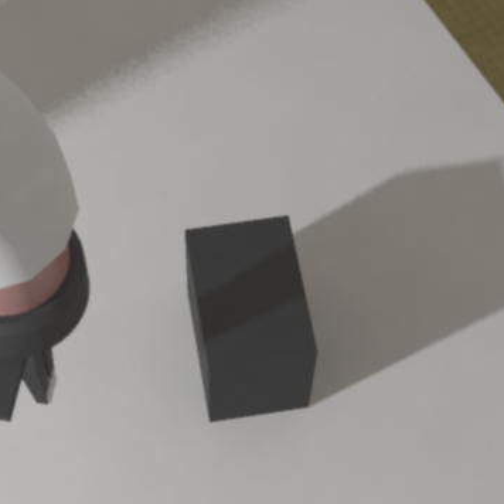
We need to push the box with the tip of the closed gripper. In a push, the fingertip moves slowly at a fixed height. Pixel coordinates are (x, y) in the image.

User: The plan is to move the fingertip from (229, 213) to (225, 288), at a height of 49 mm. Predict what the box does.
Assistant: It slides, and turns counterclockwise by about 15° (seen from above).
